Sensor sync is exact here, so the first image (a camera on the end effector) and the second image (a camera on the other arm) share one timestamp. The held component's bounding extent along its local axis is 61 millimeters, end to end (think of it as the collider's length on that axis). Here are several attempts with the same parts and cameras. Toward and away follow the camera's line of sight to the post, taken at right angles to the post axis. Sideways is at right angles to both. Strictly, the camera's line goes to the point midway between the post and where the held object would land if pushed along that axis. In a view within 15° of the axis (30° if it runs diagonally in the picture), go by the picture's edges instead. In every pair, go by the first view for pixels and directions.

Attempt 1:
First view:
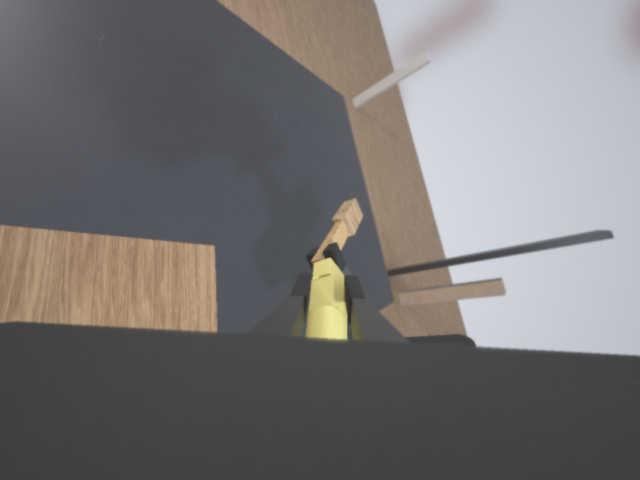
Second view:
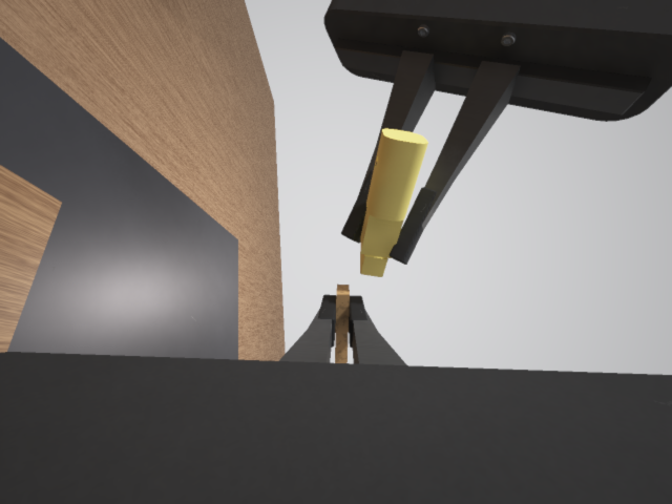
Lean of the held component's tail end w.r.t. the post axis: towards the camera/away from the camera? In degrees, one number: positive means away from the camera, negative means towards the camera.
8

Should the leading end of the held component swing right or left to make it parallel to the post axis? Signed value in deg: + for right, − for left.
20
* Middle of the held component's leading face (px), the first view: (329, 269)

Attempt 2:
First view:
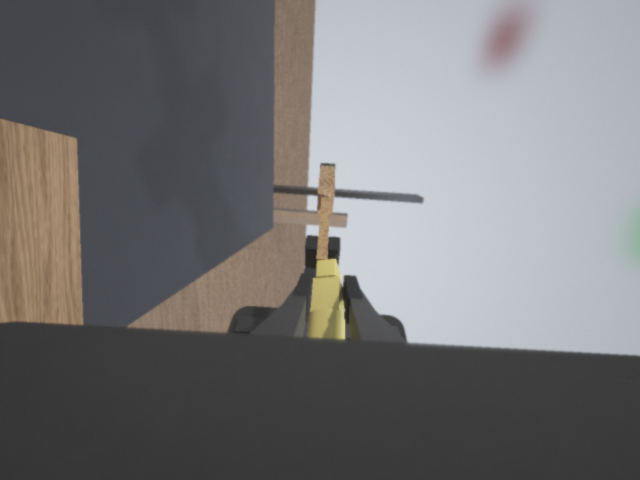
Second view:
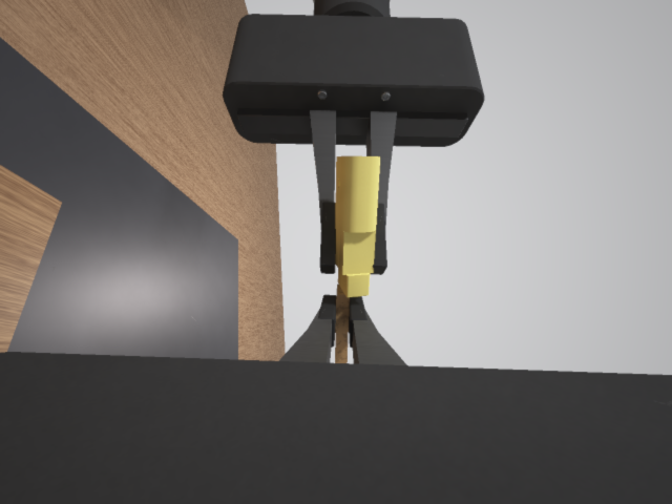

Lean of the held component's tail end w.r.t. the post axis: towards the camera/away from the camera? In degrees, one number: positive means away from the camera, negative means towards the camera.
3

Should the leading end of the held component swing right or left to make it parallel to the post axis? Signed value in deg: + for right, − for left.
0
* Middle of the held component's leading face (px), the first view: (329, 268)

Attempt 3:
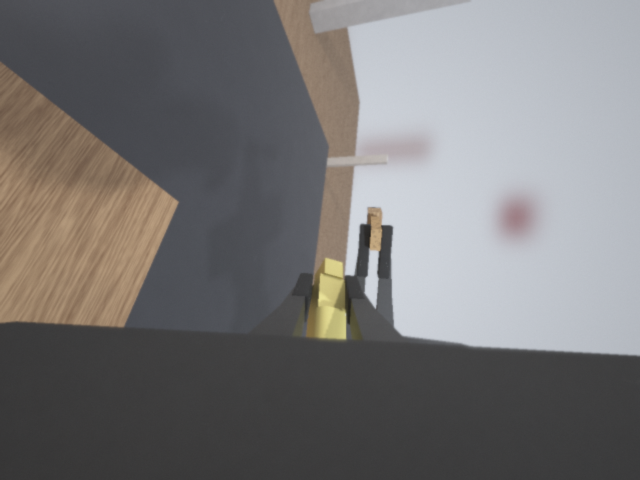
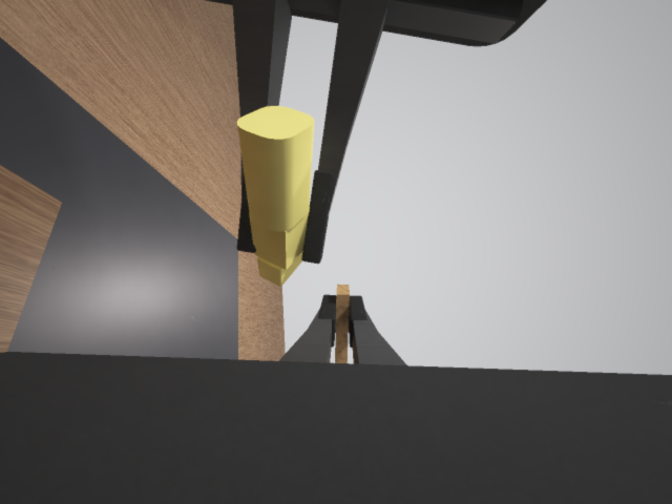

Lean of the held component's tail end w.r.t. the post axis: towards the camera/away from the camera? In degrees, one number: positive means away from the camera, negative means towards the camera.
31

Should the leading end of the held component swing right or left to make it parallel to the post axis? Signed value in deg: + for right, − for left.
12
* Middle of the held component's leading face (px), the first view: (328, 269)
